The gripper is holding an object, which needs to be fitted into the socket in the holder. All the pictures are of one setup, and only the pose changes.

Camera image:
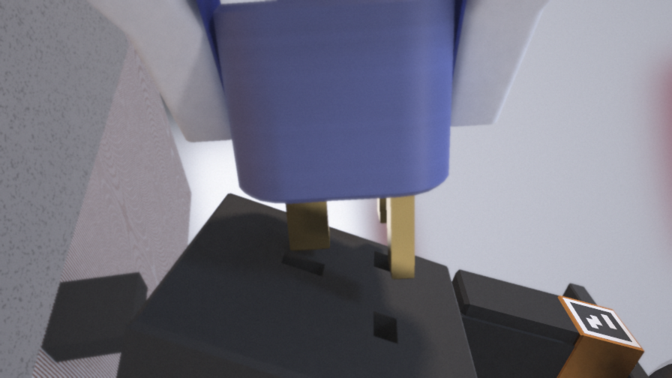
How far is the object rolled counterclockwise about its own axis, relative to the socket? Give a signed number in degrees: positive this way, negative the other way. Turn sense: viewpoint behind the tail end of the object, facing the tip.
5.0
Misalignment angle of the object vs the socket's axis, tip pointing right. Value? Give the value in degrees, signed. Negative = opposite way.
21.9
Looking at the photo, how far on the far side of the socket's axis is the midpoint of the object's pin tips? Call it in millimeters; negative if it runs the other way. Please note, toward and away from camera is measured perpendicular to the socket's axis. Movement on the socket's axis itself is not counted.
5.2
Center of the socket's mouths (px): [339, 275]
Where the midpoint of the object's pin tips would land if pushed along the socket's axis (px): [340, 261]
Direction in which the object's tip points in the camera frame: [0.06, 0.92, 0.38]

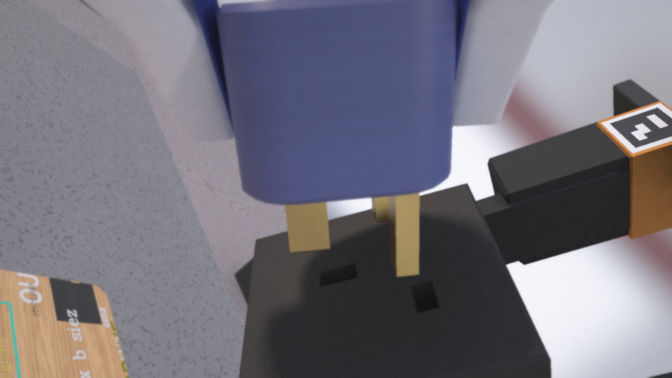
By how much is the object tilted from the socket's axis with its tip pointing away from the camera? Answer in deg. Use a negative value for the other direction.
-12.9
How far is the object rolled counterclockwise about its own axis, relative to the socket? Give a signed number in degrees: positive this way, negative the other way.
4.5
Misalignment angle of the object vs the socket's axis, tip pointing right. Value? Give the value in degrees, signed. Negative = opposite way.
-16.4
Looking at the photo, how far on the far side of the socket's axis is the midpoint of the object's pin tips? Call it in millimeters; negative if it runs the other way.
-0.1
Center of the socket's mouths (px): [371, 266]
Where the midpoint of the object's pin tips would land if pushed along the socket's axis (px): [357, 271]
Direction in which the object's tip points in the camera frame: [0.06, 0.92, 0.38]

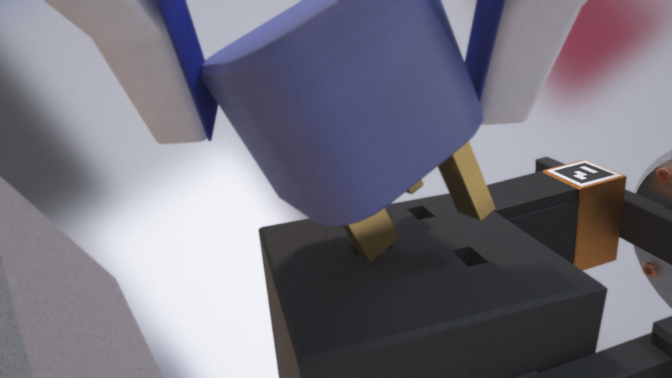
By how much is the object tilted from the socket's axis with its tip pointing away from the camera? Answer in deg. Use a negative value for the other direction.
9.2
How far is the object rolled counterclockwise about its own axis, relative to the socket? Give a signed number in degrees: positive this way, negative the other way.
12.3
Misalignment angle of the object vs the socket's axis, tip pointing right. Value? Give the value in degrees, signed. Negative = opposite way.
22.5
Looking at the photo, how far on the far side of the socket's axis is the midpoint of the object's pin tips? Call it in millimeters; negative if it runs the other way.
-2.2
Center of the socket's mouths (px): [402, 240]
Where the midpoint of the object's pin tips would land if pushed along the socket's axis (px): [407, 245]
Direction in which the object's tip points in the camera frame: [0.45, 0.79, 0.42]

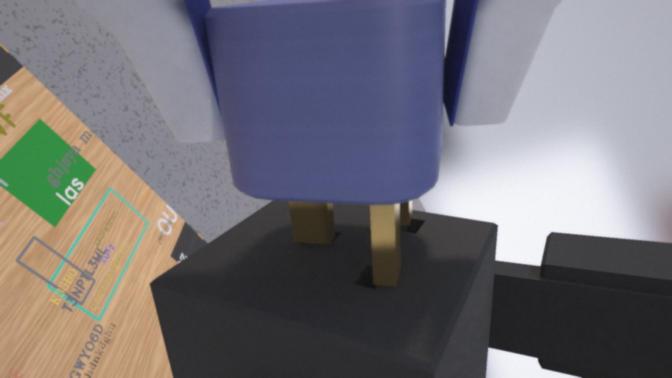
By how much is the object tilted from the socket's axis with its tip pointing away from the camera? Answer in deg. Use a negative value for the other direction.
1.5
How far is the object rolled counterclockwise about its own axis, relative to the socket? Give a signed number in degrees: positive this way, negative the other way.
13.6
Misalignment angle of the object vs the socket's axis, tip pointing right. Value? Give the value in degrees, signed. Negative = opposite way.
0.4
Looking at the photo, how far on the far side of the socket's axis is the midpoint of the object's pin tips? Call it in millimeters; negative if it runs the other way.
-2.0
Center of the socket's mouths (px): [350, 240]
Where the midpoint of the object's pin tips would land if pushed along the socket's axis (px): [349, 244]
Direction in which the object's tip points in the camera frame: [0.07, 0.91, 0.40]

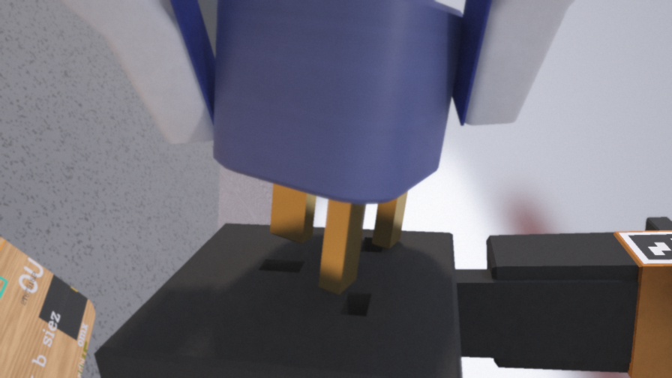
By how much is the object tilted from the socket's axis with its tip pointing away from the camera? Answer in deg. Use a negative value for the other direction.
-1.0
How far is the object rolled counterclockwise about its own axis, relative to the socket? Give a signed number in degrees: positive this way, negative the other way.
-16.8
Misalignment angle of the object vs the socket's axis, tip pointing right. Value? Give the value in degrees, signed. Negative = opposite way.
-9.3
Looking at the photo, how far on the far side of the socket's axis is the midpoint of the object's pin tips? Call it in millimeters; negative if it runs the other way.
2.9
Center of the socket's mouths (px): [317, 267]
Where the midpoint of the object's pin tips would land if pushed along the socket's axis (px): [322, 260]
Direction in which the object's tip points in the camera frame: [-0.11, 0.94, 0.31]

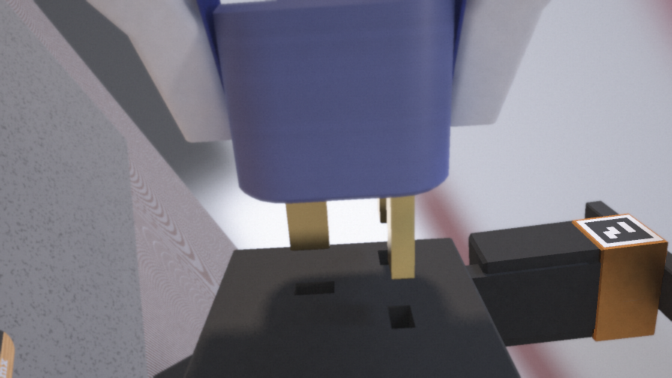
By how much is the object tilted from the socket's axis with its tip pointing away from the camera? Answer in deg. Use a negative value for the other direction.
0.0
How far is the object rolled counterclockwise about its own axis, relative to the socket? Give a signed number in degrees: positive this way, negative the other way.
0.0
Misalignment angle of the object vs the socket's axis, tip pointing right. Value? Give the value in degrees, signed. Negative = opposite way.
0.0
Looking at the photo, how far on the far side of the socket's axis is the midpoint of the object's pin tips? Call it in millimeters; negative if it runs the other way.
0.0
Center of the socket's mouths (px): [349, 286]
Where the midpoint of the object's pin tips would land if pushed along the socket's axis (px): [349, 286]
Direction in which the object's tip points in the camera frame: [0.06, 0.92, 0.38]
